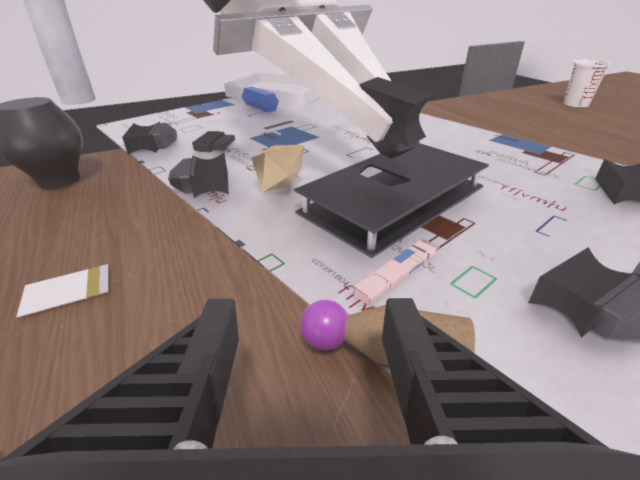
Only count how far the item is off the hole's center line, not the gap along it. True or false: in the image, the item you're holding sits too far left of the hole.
False
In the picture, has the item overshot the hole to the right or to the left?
It has overshot to the right.
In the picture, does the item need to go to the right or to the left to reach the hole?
It needs to go to the left.
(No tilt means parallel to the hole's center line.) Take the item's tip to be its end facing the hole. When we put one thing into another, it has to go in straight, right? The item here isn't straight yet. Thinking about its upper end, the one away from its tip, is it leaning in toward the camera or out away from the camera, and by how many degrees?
In toward the camera, 8 degrees.
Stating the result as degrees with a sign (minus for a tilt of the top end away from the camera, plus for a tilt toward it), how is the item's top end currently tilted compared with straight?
+8°
